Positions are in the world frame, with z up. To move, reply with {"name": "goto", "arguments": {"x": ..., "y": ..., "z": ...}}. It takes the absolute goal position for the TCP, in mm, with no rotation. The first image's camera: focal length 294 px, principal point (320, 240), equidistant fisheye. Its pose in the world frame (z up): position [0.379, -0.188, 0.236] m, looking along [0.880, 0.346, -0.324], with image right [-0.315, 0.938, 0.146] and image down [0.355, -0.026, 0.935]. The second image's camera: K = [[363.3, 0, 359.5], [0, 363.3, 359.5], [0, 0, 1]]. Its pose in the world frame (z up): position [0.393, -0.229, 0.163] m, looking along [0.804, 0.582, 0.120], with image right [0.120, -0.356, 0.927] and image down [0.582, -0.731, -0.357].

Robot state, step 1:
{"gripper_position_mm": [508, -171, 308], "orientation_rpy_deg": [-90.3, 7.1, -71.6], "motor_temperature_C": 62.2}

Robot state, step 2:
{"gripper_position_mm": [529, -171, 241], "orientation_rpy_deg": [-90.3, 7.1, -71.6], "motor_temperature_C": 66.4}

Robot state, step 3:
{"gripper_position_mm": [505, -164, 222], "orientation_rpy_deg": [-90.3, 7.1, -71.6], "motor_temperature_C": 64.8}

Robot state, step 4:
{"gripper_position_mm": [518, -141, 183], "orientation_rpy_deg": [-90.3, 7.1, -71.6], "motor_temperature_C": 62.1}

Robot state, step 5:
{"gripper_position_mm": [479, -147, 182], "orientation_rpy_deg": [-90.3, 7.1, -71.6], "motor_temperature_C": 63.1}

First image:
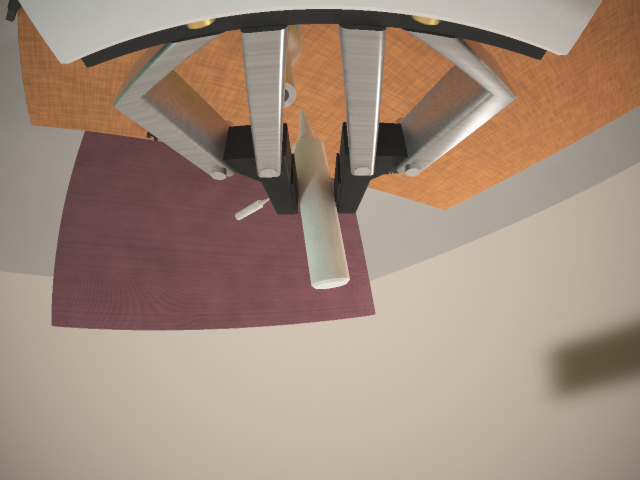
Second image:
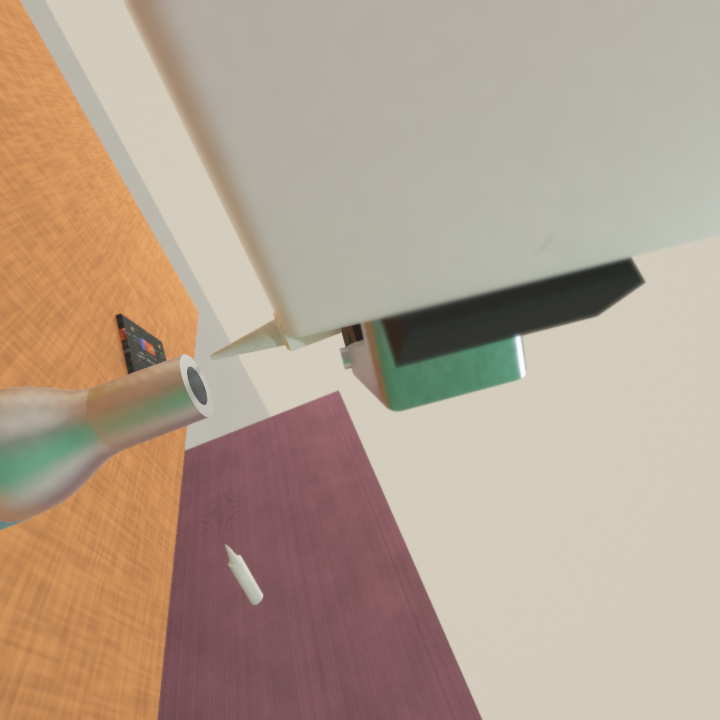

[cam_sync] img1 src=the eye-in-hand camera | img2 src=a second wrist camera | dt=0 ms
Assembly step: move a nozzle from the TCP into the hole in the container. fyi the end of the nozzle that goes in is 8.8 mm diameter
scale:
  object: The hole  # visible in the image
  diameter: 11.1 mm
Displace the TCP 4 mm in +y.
{"name": "goto", "arguments": {"x": 479, "y": -143, "z": 182}}

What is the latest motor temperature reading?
63.1 C
